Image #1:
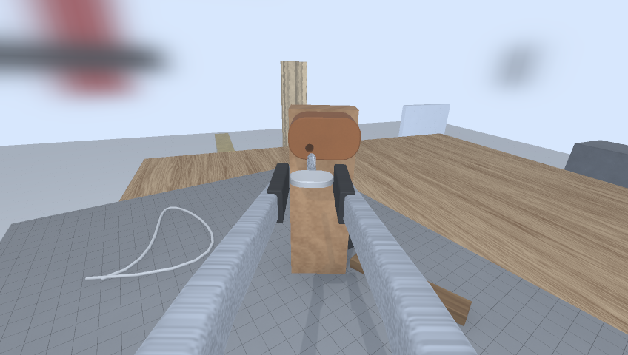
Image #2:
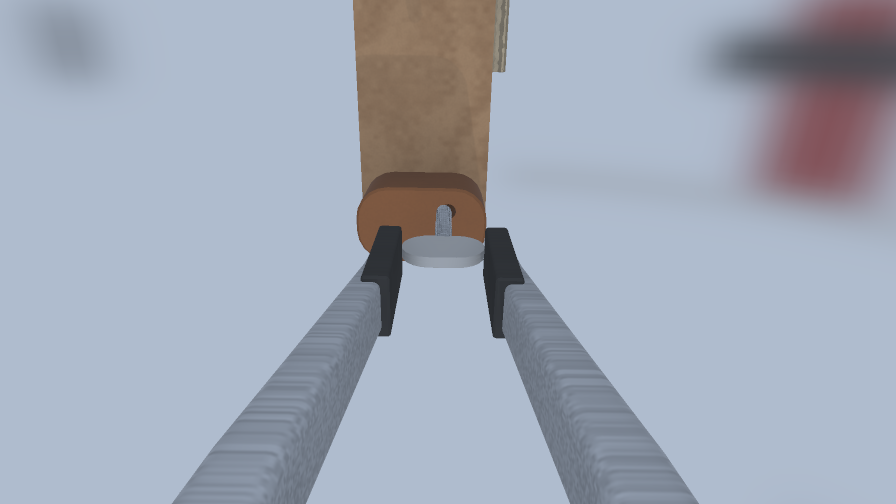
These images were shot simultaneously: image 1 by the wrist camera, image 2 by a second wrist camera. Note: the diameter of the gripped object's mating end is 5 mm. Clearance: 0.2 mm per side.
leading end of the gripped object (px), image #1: (311, 156)
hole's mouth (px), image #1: (309, 148)
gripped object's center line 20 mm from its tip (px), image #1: (311, 168)
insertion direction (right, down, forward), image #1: [0.00, -0.39, 0.92]
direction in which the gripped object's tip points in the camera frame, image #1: [0.00, -0.39, 0.92]
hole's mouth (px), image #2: (448, 211)
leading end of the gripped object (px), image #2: (443, 211)
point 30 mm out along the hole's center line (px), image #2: (448, 243)
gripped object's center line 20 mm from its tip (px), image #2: (443, 233)
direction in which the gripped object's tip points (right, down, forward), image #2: [0.00, -0.39, 0.92]
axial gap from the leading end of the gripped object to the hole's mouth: 9.1 mm
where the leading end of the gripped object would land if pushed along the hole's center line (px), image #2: (443, 203)
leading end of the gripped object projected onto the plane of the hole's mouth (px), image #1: (311, 152)
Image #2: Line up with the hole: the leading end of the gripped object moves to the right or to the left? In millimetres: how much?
1.5 mm right
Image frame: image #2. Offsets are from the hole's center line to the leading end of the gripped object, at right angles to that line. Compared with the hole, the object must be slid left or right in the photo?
Right
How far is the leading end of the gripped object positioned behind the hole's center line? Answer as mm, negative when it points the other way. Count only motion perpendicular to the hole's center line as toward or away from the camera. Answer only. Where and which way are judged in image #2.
-2.9
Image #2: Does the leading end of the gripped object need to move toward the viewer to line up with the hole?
no
